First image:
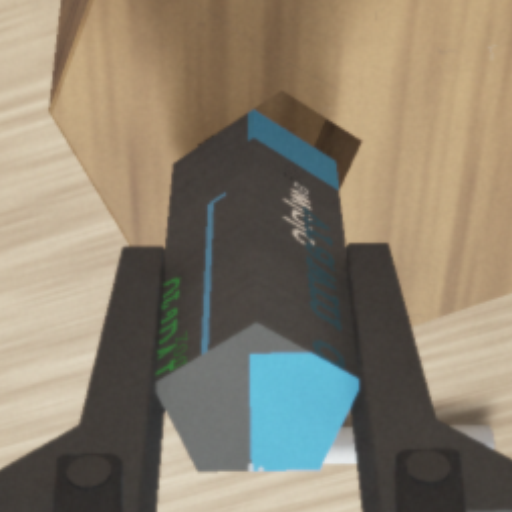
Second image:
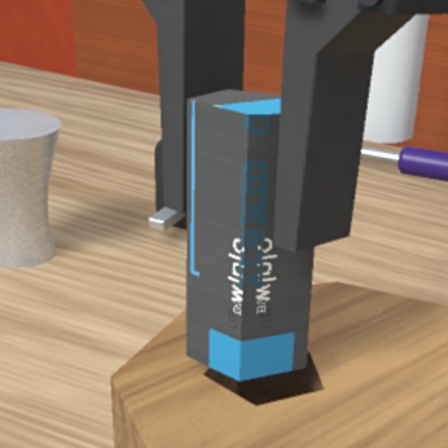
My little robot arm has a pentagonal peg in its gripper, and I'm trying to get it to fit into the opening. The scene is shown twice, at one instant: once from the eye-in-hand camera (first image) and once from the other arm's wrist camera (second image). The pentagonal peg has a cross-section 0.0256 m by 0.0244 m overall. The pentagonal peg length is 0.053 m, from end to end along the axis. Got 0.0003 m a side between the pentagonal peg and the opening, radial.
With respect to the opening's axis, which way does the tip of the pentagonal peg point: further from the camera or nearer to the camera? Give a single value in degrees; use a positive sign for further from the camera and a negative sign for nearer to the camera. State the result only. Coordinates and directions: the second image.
-5

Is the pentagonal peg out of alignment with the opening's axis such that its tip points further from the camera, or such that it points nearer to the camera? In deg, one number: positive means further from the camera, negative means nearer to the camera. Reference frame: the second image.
-5

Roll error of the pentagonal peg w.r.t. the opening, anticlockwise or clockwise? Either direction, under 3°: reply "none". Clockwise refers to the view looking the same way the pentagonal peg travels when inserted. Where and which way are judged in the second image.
none

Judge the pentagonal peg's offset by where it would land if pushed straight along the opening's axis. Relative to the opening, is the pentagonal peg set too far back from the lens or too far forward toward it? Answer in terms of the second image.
Too far back from the lens, 1.9 mm.

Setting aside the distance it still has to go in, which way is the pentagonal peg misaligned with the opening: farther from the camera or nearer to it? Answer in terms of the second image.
Farther

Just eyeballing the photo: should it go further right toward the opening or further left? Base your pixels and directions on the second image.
It should go further right.

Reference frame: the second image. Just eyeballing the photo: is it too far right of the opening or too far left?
It's too far left.
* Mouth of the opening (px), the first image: (279, 165)
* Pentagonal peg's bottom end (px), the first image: (254, 185)
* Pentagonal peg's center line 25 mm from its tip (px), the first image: (255, 277)
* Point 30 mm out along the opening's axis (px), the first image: (298, 286)
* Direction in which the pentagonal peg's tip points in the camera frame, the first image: [-0.01, -0.61, 0.79]
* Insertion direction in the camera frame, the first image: [-0.08, -0.66, 0.75]
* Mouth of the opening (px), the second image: (266, 371)
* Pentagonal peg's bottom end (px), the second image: (248, 353)
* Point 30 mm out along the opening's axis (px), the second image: (273, 243)
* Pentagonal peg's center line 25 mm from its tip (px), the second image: (253, 242)
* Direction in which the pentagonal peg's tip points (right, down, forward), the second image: [-0.08, 0.88, 0.46]
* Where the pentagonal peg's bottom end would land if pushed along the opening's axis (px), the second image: (248, 366)
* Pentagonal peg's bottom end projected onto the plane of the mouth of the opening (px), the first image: (253, 173)

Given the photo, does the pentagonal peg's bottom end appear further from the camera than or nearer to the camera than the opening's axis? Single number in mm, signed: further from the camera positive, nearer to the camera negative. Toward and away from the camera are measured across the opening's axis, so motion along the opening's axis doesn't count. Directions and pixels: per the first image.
+0.8

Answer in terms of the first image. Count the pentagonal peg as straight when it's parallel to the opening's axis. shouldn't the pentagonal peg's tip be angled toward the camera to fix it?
yes
